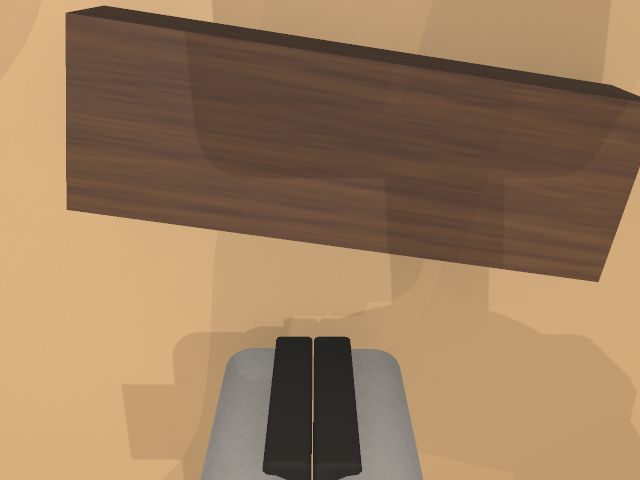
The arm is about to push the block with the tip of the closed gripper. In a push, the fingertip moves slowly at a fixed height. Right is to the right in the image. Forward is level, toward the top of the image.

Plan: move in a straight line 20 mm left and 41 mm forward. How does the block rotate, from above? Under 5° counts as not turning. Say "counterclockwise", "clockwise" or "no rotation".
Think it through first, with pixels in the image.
The push goes from [313, 367] to [176, 134].
In the image, it goes mostly up.
The center of mass is at [352, 144].
The push's line passes left of the center of mass.
Pushing up, left of the center of mass, turns it clockwise.
Answer: clockwise

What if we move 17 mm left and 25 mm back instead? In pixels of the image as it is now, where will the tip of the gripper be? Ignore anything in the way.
[222, 478]
